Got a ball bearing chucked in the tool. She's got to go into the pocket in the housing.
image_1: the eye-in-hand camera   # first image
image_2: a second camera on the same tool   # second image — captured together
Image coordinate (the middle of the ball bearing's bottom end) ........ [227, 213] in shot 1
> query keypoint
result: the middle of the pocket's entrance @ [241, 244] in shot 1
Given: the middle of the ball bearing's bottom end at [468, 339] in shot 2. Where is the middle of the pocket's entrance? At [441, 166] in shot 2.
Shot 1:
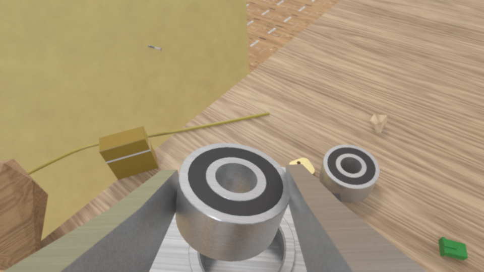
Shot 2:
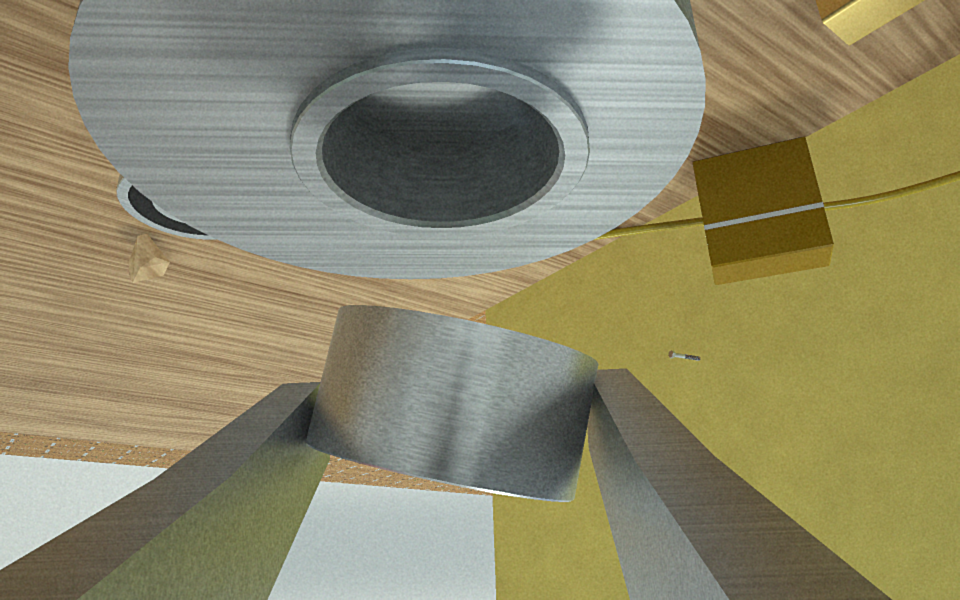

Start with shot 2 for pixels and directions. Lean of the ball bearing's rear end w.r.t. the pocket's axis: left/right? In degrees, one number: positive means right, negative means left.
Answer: -13
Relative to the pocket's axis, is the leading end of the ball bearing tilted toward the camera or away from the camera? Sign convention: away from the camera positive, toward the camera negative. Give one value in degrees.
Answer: -14
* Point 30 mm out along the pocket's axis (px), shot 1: [238, 220]
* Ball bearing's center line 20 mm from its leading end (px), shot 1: [235, 182]
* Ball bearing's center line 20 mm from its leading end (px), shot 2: [444, 451]
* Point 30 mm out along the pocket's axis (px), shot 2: [443, 304]
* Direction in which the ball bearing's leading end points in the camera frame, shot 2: [0.20, -0.96, 0.17]
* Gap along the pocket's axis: 37.0 mm
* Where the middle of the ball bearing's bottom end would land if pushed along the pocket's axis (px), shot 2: [463, 165]
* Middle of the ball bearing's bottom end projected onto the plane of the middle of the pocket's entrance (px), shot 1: [233, 244]
